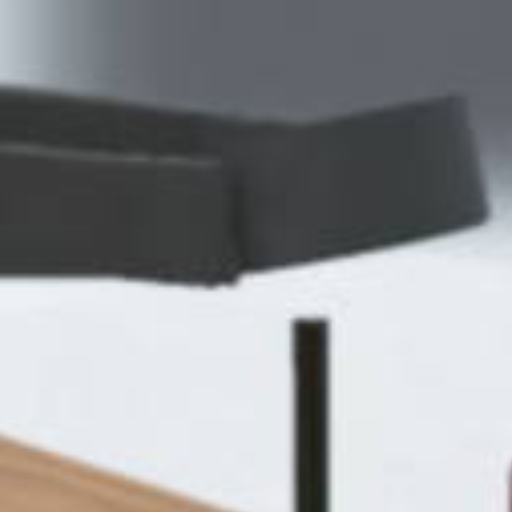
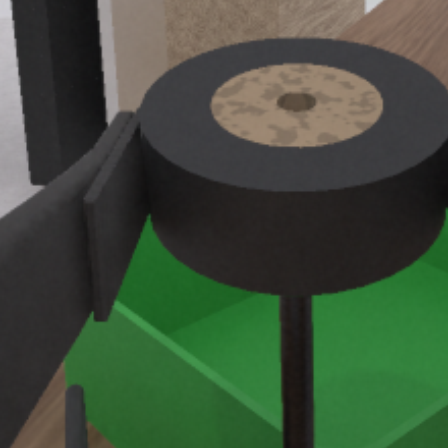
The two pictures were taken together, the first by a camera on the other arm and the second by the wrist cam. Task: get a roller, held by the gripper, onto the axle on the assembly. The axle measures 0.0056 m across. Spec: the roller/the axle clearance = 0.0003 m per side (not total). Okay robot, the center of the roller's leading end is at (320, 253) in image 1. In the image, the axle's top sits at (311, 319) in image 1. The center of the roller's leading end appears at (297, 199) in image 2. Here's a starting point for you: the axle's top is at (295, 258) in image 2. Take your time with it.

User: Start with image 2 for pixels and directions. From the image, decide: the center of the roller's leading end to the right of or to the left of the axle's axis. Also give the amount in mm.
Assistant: 0.6 mm right
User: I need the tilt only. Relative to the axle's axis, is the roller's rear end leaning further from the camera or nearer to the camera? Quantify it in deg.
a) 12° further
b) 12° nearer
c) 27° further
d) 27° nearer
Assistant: b
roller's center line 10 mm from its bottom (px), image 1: (306, 182)
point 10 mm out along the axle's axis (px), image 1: (310, 249)
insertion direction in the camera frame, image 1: [0.03, 0.99, 0.16]
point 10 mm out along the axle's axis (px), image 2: (294, 201)
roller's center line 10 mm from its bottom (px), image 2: (297, 146)
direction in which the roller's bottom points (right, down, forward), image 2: [0.01, 0.89, 0.46]
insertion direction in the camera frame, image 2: [0.02, 0.96, 0.27]
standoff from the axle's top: 9.6 mm
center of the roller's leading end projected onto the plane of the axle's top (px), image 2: (298, 253)
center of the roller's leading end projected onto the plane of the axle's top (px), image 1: (320, 321)
